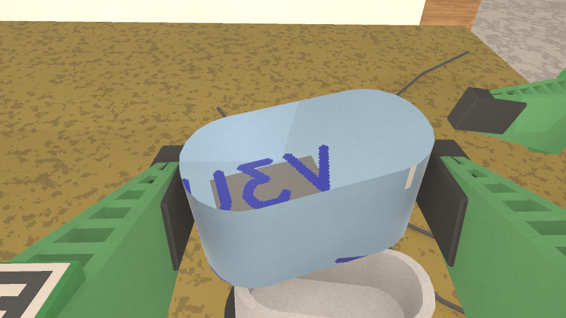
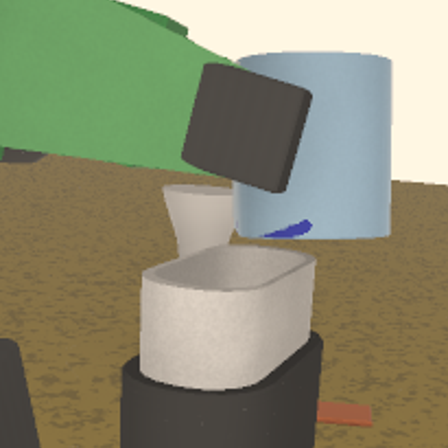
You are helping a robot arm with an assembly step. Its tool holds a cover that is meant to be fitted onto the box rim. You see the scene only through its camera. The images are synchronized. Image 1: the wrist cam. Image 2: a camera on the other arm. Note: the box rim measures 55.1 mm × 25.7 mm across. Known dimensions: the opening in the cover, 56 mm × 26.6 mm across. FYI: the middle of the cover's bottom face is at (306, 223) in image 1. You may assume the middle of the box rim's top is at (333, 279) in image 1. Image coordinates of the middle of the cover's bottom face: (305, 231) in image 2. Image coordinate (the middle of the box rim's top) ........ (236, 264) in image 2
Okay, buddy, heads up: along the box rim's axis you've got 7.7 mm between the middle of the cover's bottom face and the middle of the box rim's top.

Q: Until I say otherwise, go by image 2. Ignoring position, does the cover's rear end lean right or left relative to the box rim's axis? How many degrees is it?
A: left, 5°

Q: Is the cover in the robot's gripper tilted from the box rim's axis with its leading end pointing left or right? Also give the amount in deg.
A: right, 5°

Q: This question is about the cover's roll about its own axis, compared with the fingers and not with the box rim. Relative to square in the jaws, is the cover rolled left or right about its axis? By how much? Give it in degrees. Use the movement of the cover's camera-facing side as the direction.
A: right, 17°

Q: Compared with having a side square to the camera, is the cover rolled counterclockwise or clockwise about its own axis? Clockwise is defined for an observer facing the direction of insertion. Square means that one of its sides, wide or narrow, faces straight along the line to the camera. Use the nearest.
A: counterclockwise

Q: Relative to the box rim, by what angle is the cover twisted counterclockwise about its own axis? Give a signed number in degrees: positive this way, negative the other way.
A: 23

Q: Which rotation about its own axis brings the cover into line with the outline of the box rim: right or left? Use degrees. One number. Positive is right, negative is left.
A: -23

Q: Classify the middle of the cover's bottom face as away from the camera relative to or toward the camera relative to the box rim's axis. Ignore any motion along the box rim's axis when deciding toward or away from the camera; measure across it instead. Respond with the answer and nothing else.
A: away

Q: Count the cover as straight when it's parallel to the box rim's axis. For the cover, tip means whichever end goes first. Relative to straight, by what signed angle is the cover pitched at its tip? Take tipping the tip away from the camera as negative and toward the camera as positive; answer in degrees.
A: +6°

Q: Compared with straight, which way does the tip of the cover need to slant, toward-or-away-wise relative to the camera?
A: Away from the camera
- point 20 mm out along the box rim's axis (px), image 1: (343, 232)
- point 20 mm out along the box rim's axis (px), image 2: (241, 169)
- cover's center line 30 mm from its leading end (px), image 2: (304, 87)
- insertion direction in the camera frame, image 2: [-0.08, 0.95, 0.29]
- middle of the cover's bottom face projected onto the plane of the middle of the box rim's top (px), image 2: (302, 266)
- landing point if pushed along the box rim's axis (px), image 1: (304, 240)

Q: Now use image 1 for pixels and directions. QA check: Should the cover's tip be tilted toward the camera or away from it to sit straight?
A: The tip should be tilted 7° toward the camera.

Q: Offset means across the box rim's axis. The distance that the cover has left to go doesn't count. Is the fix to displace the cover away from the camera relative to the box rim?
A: No

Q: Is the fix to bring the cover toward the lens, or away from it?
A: Toward the lens, 11.4 mm.
